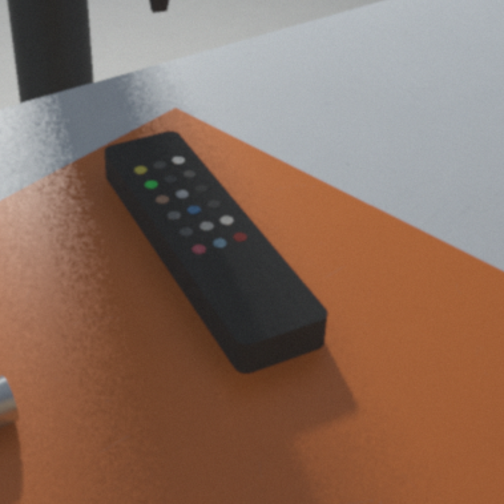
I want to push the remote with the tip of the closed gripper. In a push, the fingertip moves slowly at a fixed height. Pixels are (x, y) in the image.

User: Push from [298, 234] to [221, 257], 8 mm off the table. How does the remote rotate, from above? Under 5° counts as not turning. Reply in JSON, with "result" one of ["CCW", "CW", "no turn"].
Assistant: {"result": "CW"}
